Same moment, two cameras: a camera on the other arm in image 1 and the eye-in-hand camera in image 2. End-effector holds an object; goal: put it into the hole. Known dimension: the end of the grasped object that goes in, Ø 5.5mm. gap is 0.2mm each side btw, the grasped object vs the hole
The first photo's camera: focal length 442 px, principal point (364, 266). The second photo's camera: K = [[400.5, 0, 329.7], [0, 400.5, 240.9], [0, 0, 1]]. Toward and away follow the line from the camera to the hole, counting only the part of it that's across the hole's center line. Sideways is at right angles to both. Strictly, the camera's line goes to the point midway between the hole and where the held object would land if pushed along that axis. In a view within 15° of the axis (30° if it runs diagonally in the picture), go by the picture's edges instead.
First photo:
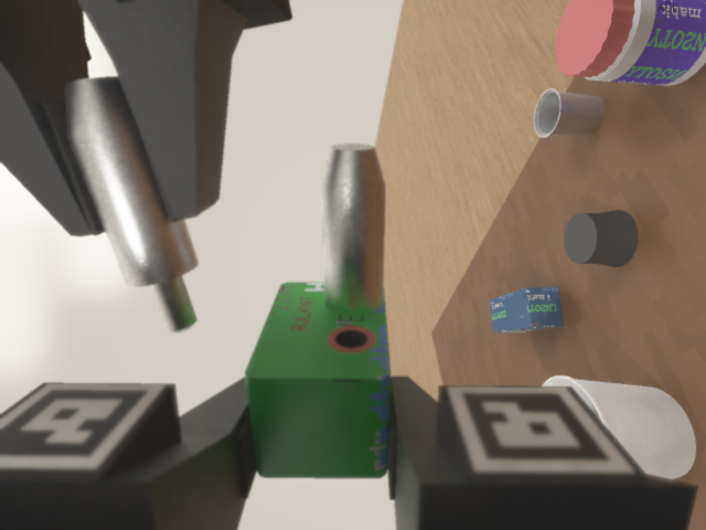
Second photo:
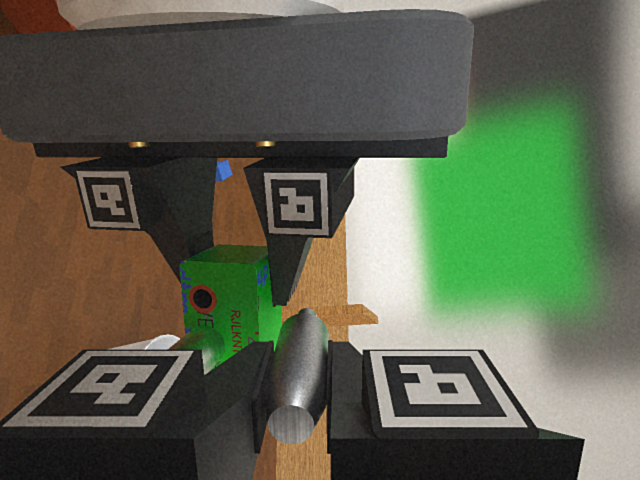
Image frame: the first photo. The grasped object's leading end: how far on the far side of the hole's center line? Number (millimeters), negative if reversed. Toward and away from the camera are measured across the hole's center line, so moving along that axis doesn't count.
10.3
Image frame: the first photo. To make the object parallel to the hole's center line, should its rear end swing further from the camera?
no
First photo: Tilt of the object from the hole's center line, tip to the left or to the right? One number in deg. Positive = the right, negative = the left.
9
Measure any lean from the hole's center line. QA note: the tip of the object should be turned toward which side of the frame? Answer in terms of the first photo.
Left
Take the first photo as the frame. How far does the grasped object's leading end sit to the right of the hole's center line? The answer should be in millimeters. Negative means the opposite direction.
-29.1
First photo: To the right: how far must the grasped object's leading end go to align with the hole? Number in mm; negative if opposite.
29.1
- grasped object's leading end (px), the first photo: (183, 327)
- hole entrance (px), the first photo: (351, 338)
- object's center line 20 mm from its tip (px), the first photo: (145, 222)
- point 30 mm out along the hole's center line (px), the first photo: (350, 168)
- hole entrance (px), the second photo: (202, 298)
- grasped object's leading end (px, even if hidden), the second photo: (307, 315)
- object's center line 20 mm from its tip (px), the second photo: (301, 355)
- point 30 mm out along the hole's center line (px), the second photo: (133, 347)
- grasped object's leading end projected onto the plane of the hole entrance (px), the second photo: (307, 315)
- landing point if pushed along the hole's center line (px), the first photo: (183, 330)
